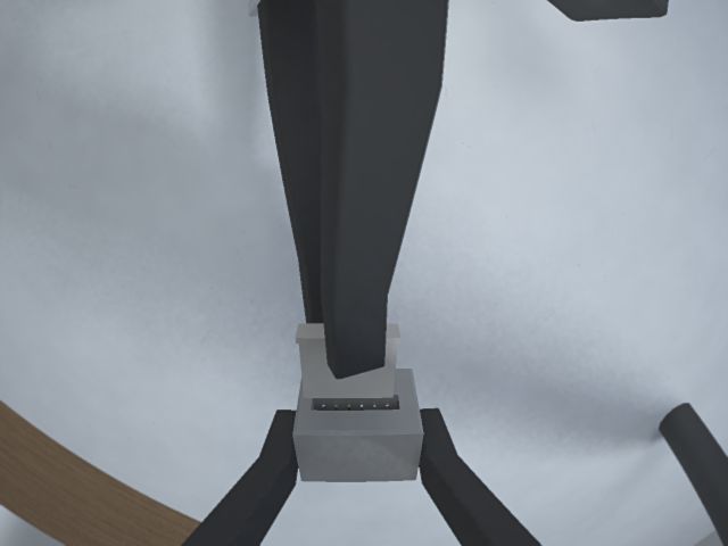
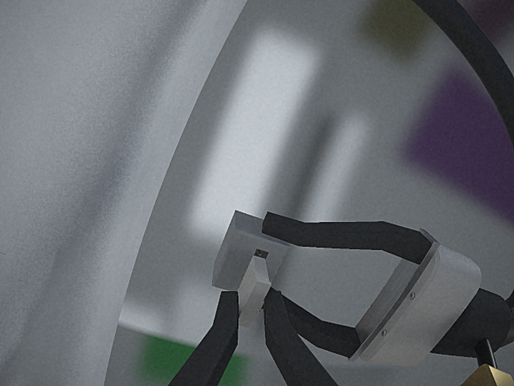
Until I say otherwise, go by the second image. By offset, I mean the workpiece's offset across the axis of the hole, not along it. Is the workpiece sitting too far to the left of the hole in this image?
Yes
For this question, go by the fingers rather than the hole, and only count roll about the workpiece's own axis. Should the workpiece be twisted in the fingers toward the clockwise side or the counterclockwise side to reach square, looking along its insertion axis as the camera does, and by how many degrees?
the counterclockwise side, 21 degrees
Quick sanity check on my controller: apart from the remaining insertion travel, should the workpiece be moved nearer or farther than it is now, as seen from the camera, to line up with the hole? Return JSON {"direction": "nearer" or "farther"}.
{"direction": "nearer"}
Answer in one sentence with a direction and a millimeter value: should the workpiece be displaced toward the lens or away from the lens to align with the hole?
It should be displaced 1.4 mm toward the lens.
